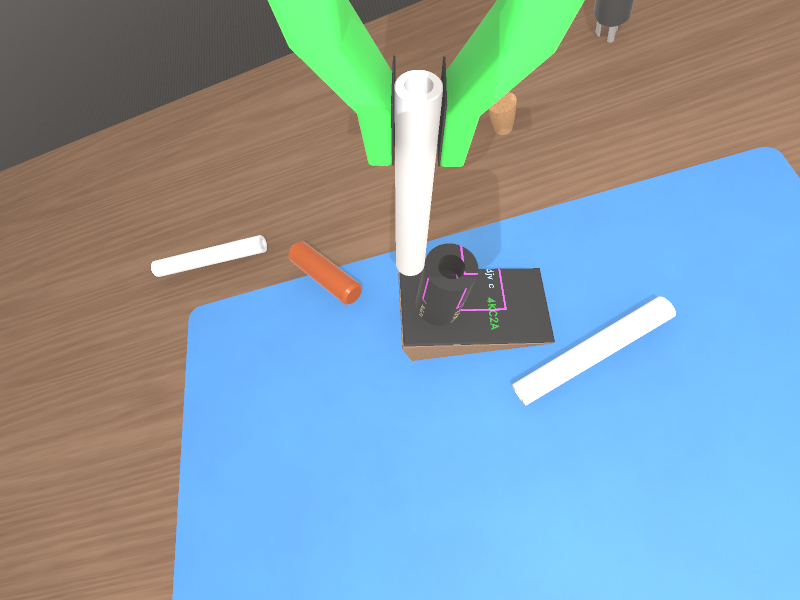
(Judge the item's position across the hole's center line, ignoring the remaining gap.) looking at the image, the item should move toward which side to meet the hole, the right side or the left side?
the right side
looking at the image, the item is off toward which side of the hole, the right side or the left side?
the left side
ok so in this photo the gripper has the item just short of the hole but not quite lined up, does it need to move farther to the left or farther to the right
farther to the right
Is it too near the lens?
Yes
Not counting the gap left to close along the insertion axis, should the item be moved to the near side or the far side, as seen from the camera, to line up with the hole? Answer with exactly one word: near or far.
far
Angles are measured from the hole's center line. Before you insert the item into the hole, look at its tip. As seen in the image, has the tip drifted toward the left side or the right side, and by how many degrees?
The right side, 4 degrees
